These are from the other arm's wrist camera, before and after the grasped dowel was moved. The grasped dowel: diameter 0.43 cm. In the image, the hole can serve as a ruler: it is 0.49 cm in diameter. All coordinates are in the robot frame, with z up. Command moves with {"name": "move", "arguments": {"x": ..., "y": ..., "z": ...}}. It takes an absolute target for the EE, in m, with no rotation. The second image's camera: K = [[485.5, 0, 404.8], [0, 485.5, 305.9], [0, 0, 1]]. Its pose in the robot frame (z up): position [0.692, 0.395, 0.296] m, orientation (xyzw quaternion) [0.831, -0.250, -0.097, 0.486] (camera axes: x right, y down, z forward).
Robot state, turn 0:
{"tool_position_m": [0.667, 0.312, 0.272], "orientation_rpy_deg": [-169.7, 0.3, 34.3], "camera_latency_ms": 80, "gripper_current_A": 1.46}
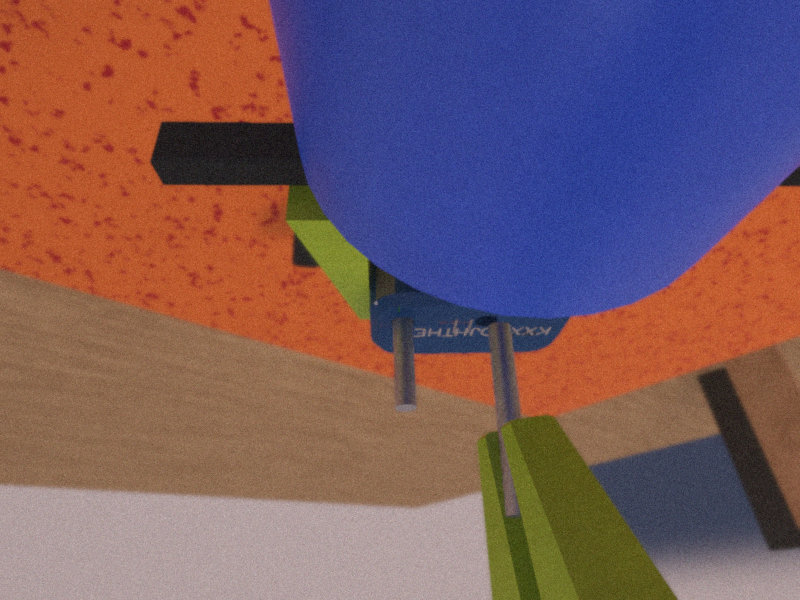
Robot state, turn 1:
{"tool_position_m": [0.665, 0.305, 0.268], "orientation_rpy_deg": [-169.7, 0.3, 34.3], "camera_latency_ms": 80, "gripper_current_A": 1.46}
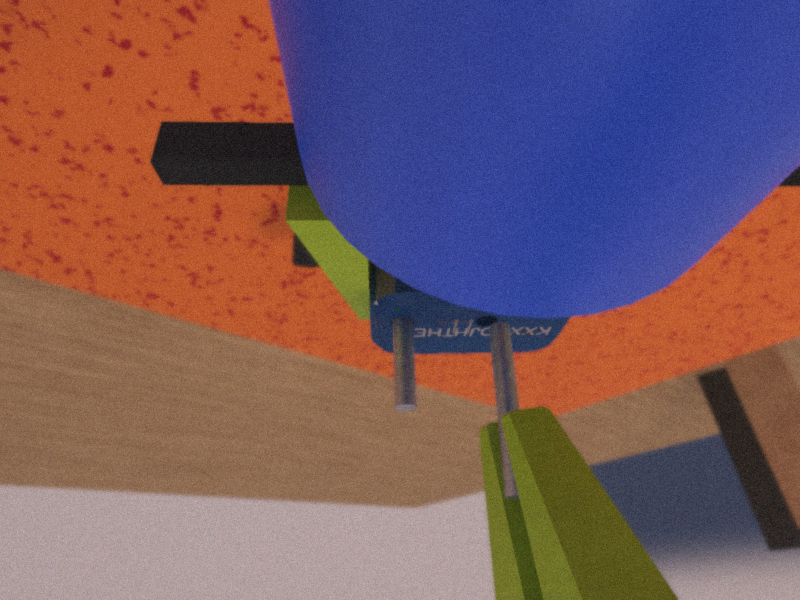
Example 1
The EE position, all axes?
[0.665, 0.305, 0.268]
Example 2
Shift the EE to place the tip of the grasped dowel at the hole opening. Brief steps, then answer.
Now at [0.665, 0.305, 0.268]
Move by [-0.003, -0.002, -0.003]
x: 0.665 - 0.003 = 0.662
y: 0.305 - 0.002 = 0.303
z: 0.268 - 0.003 = 0.265
Answer: {"name": "move", "arguments": {"x": 0.662, "y": 0.303, "z": 0.265}}
